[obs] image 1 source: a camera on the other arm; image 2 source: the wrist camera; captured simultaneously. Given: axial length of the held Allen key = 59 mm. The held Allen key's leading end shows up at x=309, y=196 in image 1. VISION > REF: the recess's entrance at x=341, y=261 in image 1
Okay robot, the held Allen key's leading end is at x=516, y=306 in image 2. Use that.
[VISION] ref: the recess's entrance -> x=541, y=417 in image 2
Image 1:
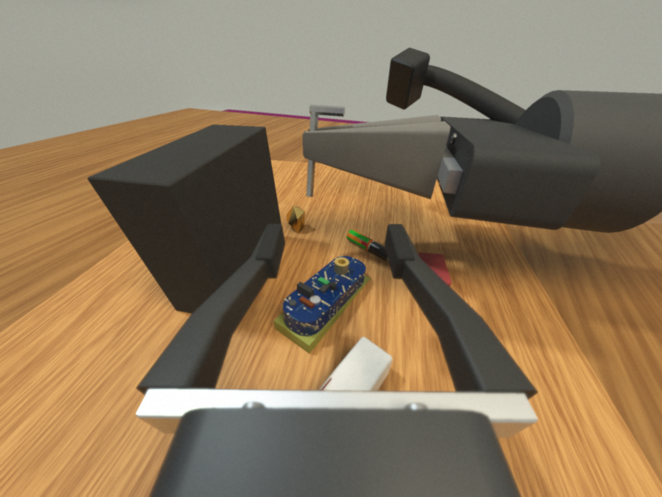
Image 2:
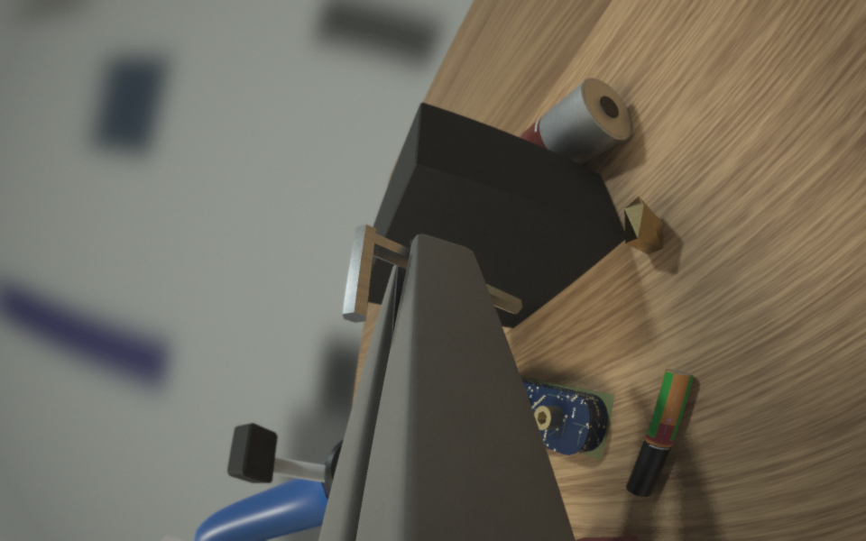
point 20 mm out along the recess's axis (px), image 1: x=344, y=237
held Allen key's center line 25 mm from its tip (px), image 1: x=311, y=160
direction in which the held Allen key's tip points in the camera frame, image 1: [-0.09, 0.93, 0.36]
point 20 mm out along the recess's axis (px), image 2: x=503, y=418
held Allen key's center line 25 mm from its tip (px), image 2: x=461, y=282
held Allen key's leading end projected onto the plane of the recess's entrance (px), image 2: x=580, y=320
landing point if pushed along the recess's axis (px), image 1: x=309, y=234

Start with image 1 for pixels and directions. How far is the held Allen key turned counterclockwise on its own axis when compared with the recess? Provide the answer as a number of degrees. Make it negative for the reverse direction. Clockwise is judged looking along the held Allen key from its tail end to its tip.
21

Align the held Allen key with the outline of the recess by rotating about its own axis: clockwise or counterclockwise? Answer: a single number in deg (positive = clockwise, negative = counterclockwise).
21

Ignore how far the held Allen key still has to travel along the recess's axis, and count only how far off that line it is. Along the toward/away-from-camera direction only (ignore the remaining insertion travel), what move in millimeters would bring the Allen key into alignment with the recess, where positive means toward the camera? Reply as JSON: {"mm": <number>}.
{"mm": 34.5}

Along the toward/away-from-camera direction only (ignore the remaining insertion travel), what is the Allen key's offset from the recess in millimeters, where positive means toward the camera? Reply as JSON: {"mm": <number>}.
{"mm": -34.5}

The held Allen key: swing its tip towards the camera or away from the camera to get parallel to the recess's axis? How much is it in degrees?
13° away

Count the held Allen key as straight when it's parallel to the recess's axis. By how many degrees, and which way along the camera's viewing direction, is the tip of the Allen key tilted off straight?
13° toward the camera

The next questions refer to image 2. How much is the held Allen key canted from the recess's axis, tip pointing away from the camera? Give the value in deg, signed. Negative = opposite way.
12

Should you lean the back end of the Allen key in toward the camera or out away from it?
away
